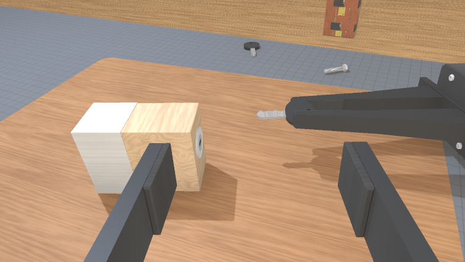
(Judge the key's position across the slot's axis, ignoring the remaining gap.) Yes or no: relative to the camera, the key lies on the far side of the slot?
Yes

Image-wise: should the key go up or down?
Down

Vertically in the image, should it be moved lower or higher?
Lower

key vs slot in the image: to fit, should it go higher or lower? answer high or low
low

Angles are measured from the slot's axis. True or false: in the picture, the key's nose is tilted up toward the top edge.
False
